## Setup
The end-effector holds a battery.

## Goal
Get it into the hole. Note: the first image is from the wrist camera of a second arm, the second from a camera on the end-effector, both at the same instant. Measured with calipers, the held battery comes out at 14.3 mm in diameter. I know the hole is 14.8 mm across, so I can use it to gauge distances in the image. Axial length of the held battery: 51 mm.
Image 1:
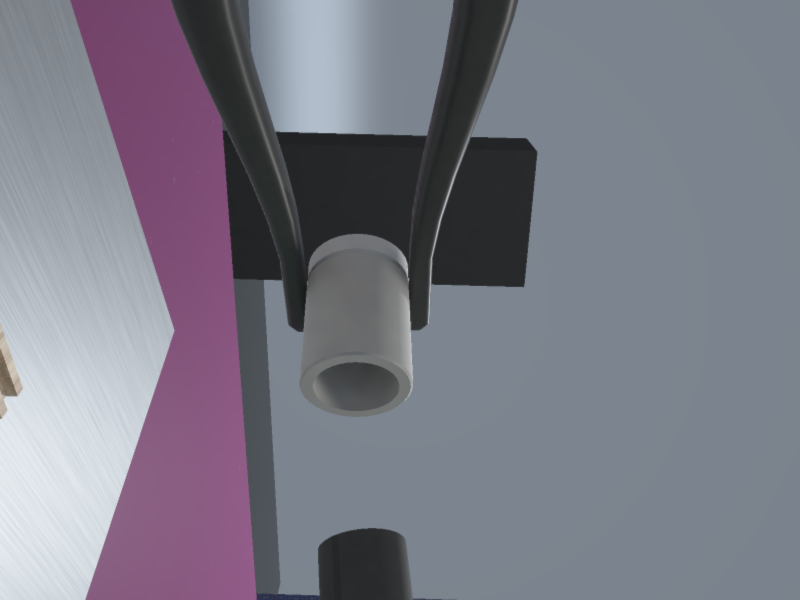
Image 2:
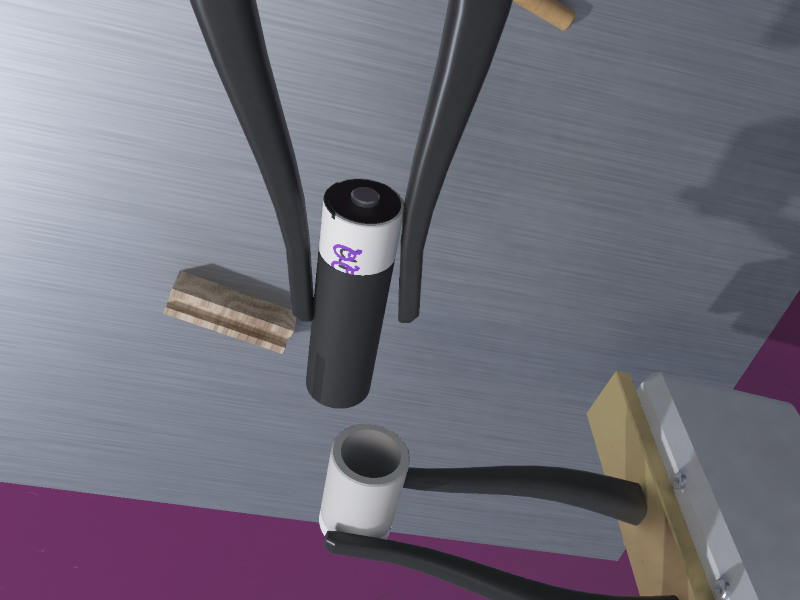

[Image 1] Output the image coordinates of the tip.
[361, 544]
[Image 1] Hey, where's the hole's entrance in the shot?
[356, 387]
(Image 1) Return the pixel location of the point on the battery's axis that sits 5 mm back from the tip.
[364, 575]
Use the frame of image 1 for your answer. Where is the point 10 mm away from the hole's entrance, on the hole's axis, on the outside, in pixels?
[355, 439]
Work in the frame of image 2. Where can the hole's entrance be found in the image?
[371, 453]
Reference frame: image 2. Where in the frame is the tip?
[338, 384]
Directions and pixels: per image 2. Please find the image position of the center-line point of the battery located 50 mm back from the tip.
[364, 200]
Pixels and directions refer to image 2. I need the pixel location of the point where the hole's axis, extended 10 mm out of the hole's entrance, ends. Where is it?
[377, 425]
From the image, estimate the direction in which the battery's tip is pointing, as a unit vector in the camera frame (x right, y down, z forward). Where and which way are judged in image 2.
[-0.15, 0.72, 0.68]
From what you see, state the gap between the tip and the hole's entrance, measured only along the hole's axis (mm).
23.1 mm
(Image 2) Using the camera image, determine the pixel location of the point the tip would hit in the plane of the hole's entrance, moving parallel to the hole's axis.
[326, 451]
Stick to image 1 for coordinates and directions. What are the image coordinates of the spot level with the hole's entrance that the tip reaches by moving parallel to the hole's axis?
[363, 421]
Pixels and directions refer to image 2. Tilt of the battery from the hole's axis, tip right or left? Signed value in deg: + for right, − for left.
1
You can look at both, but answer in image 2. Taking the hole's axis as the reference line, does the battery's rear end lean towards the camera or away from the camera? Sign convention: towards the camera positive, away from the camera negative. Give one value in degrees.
5
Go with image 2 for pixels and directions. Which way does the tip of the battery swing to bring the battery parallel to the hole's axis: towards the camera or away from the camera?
Towards
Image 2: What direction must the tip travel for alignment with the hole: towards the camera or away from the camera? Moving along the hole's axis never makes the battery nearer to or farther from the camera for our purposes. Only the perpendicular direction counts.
Away
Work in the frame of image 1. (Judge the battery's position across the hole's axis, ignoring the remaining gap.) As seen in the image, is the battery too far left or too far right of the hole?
Too far right
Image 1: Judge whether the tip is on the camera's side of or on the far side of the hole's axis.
Far side
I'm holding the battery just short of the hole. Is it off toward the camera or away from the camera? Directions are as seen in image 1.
It's off away from the camera.
